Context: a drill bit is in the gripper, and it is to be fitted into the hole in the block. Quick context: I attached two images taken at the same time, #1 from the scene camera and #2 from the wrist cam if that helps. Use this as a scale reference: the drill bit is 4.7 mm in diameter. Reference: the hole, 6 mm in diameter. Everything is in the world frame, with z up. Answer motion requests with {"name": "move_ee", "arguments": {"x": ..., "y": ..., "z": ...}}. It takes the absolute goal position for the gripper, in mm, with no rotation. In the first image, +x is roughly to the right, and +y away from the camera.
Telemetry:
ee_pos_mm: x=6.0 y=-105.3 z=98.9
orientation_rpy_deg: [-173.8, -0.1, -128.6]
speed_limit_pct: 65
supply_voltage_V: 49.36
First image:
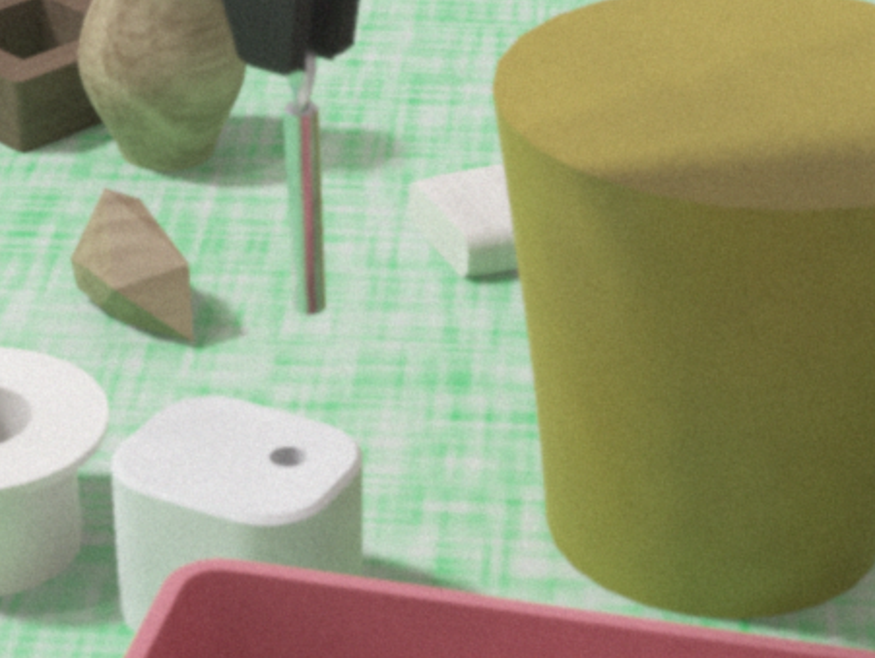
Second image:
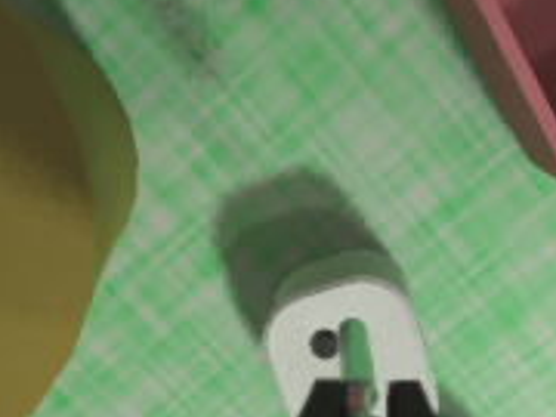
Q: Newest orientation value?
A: [-173.8, -0.1, -128.6]
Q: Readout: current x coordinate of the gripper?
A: 6.0 mm
